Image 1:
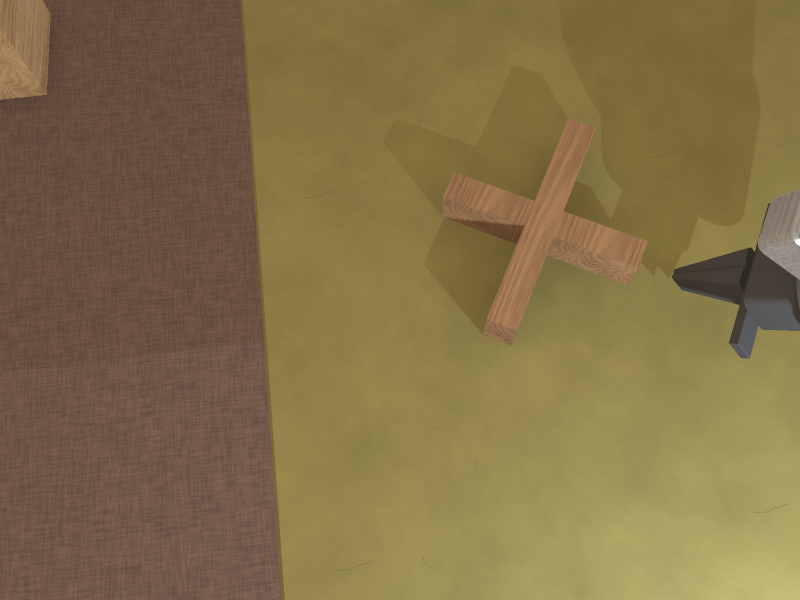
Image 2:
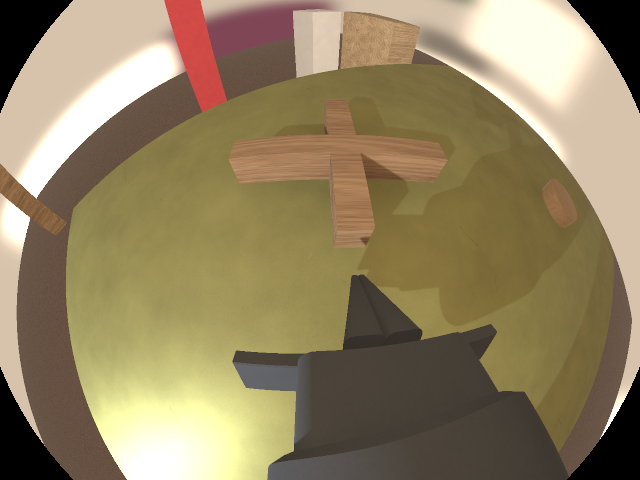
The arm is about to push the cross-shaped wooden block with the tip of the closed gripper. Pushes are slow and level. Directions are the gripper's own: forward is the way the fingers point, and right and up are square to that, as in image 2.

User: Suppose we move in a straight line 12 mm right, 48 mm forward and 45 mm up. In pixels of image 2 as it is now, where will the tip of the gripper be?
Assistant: (363, 189)

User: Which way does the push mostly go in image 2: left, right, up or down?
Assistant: up

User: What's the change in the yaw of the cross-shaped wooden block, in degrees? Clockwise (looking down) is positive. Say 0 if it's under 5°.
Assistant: -9

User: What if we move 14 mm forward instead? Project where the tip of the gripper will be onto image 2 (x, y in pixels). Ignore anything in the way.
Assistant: (352, 273)

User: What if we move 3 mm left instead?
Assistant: (351, 286)

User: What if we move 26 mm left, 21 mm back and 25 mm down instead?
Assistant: (310, 348)

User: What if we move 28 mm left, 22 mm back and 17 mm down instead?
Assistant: (307, 339)
